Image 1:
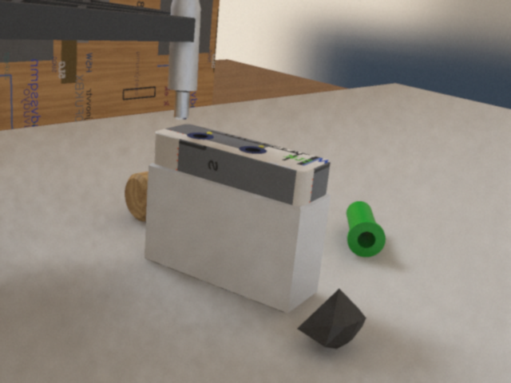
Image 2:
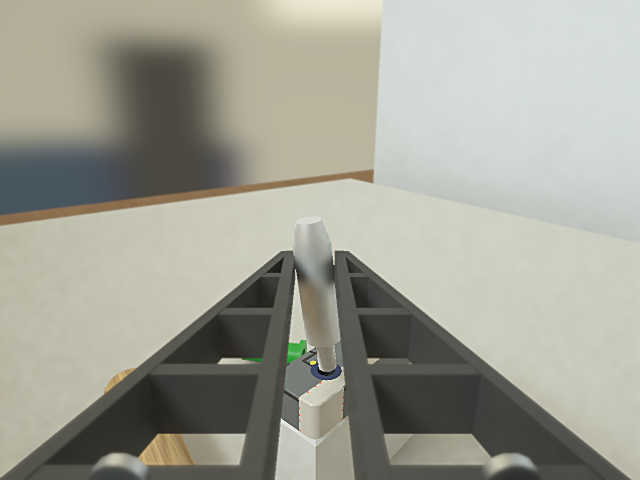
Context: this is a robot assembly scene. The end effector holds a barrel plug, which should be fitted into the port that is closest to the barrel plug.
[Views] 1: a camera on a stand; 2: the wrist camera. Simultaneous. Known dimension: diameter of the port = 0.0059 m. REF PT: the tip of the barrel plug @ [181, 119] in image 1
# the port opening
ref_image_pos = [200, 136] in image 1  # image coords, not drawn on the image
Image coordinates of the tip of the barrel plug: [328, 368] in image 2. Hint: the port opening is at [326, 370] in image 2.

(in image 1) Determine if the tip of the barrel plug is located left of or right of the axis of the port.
left
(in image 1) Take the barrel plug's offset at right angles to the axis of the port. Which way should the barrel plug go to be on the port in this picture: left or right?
right
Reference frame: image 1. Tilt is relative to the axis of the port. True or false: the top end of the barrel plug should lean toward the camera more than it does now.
True
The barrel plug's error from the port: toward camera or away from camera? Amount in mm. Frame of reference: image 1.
Toward camera, 1 mm.
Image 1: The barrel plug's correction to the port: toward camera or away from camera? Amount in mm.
Away from camera, 1 mm.
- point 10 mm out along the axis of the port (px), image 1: [202, 110]
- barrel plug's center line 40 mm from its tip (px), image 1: [185, 8]
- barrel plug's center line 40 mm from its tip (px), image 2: [312, 246]
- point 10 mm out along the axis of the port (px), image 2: [326, 343]
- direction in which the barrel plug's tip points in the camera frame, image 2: [0.12, 0.94, 0.33]
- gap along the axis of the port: 6 mm
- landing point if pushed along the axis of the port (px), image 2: [327, 385]
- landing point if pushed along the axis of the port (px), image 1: [180, 135]
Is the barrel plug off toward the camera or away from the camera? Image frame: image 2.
toward the camera
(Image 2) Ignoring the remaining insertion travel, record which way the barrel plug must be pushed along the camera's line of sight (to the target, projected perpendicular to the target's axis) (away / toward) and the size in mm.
Away, 8 mm
